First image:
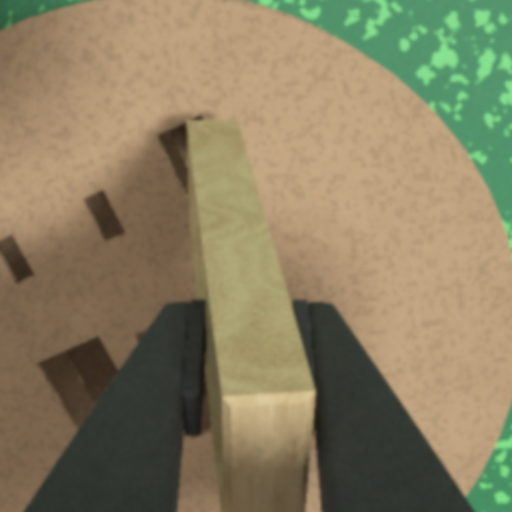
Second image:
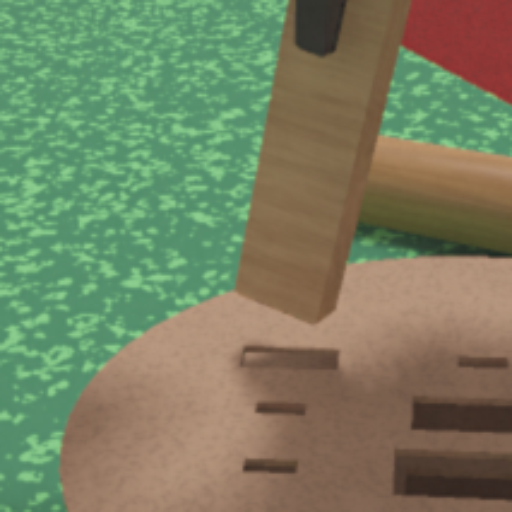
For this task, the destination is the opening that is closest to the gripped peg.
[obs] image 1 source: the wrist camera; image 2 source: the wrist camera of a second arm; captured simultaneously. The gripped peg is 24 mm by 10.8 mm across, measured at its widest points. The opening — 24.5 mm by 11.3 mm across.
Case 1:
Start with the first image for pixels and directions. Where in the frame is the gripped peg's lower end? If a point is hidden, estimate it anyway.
(212, 169)
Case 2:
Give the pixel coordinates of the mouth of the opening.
(200, 171)
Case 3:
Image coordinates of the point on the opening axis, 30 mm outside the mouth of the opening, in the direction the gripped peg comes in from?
(196, 206)
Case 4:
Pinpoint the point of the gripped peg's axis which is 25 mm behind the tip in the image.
(221, 219)
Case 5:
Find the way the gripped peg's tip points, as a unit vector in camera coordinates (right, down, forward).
[-0.11, -0.57, 0.81]
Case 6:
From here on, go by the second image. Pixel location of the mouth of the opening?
(290, 357)
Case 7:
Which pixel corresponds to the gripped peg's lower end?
(284, 304)
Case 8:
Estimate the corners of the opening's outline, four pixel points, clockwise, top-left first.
(245, 346), (339, 348), (336, 369), (240, 366)
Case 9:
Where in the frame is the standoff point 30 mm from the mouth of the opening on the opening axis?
(291, 246)
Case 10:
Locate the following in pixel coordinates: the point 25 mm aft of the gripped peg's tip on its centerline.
(304, 209)
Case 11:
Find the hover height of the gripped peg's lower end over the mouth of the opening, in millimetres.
12.8
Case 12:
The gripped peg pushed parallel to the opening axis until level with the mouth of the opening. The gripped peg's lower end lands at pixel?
(283, 349)
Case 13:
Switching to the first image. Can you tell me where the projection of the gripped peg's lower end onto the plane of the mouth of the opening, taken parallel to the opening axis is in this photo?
(213, 156)
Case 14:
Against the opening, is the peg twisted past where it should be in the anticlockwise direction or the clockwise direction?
clockwise
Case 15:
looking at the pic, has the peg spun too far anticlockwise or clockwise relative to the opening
clockwise
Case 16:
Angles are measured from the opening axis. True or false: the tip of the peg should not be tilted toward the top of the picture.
True
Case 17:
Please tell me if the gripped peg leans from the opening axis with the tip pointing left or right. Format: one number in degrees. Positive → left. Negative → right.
4.8
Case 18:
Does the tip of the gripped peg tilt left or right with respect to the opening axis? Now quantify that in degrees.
4.8° left
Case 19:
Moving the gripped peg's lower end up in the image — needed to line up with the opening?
no
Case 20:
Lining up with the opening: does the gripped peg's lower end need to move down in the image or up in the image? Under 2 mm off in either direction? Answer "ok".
down
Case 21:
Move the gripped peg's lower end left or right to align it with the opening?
left
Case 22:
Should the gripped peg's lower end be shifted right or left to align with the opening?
left
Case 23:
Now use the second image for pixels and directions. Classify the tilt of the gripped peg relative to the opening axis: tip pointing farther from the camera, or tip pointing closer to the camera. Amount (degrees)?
0.3° farther
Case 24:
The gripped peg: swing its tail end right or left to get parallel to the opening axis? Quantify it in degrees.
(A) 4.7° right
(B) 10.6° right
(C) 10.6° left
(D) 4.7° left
C
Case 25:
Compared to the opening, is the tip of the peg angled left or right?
Left.
